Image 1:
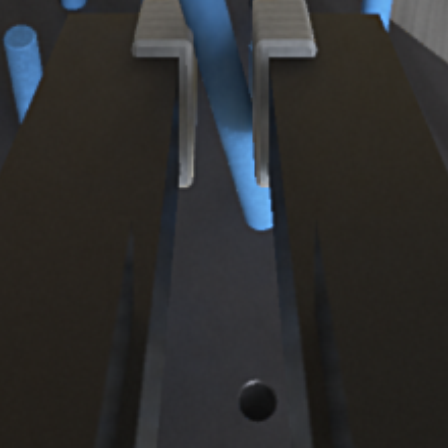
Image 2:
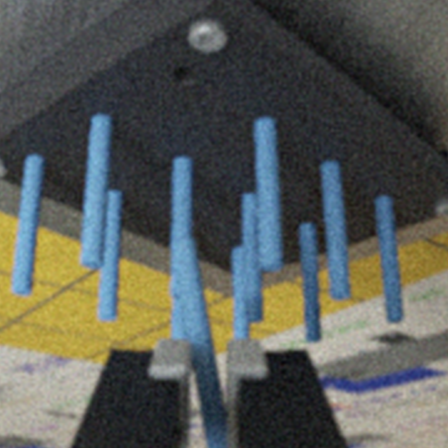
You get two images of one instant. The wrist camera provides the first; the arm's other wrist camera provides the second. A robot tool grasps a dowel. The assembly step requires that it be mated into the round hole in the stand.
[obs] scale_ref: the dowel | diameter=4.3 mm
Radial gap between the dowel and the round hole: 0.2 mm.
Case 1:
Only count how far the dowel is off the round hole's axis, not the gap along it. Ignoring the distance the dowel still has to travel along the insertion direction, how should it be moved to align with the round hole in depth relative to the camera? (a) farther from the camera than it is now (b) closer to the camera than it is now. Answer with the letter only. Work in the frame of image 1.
b
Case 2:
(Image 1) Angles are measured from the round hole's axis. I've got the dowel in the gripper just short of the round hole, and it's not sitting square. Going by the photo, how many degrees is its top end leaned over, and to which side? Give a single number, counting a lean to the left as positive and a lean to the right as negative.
10°
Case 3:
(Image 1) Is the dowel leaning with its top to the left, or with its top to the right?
Top to the left
